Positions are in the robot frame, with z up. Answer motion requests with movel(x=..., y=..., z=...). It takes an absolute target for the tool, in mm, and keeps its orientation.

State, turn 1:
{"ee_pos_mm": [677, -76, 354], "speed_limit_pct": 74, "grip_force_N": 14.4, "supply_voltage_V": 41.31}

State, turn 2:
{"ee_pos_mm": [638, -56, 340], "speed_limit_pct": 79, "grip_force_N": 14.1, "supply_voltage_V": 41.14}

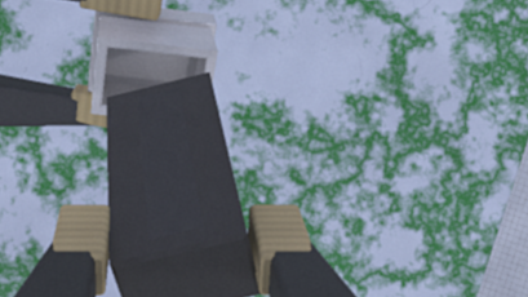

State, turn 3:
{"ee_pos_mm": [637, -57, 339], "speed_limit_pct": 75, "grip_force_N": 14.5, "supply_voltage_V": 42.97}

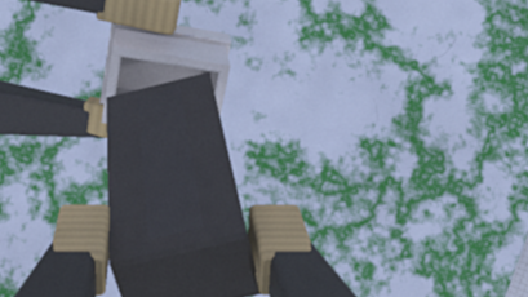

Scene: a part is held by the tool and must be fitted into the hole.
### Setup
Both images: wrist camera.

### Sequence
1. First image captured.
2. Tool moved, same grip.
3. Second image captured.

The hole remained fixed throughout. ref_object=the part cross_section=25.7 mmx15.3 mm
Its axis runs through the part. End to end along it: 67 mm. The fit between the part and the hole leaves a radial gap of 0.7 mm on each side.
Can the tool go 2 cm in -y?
movel(x=637, y=-77, z=339)
